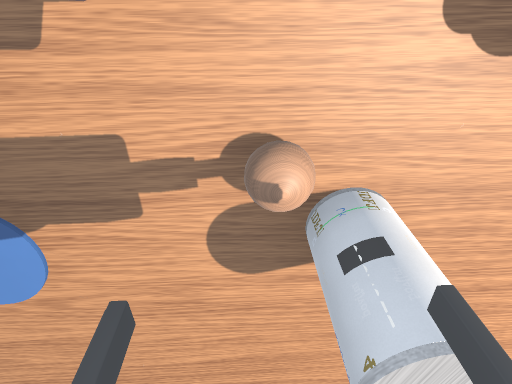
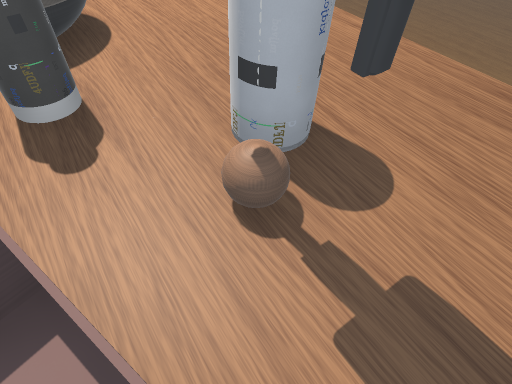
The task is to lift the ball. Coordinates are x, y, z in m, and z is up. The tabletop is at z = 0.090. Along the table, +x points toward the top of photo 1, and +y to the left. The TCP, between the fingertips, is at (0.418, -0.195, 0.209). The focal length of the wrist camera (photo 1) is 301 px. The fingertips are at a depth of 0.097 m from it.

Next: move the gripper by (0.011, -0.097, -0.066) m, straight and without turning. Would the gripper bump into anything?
No.

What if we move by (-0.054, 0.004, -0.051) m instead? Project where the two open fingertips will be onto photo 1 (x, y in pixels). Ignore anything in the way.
(174, 297) and (346, 289)
